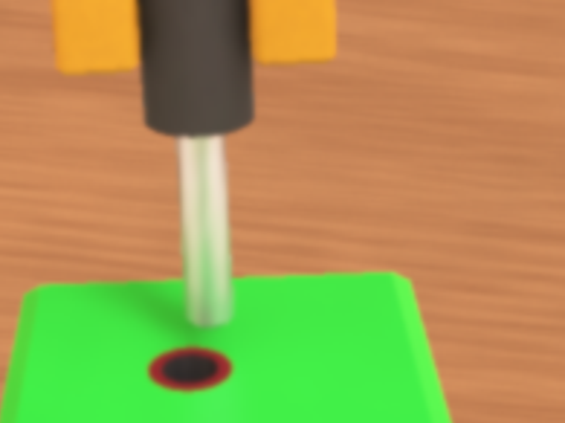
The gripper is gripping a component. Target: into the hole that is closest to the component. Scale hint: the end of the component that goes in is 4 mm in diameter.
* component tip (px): [209, 320]
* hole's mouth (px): [190, 369]
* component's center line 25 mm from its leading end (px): [194, 33]
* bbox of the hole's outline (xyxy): [161, 354, 219, 384]
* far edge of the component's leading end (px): [209, 312]
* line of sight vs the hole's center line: 60°
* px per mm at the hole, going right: 12.5
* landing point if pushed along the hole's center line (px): [210, 340]
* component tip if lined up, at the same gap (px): [189, 348]
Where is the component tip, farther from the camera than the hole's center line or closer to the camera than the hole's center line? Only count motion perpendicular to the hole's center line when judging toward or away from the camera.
farther
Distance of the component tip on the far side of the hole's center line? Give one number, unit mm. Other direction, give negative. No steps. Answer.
4
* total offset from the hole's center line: 5 mm
